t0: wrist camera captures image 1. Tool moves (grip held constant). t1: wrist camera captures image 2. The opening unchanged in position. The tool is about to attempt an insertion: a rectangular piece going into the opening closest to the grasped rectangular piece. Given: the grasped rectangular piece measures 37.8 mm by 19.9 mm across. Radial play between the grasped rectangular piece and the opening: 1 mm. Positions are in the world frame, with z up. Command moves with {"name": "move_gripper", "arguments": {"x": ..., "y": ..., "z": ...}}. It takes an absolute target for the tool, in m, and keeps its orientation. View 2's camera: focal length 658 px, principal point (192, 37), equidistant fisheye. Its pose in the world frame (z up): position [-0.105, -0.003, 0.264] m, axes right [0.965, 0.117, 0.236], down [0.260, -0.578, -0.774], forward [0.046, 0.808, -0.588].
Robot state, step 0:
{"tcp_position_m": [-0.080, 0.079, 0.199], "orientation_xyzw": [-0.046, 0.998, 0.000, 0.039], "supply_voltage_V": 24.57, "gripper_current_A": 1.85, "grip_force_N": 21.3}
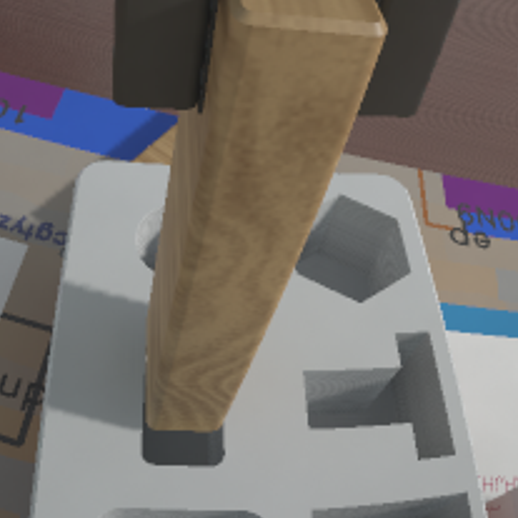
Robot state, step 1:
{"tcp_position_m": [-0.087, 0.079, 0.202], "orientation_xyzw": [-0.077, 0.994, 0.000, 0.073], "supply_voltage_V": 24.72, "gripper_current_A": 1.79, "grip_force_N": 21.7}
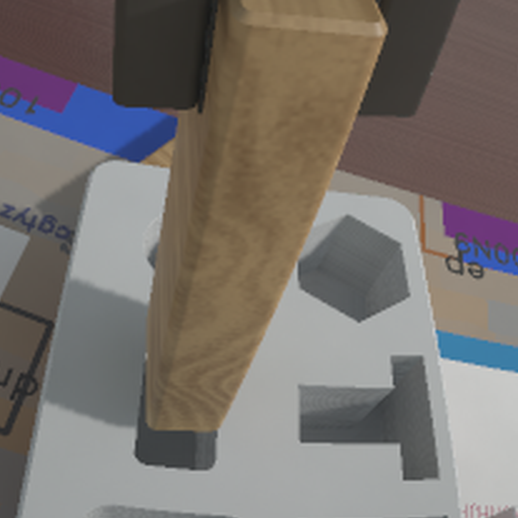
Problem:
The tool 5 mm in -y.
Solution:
{"name": "move_gripper", "arguments": {"x": -0.087, "y": 0.074, "z": 0.202}}
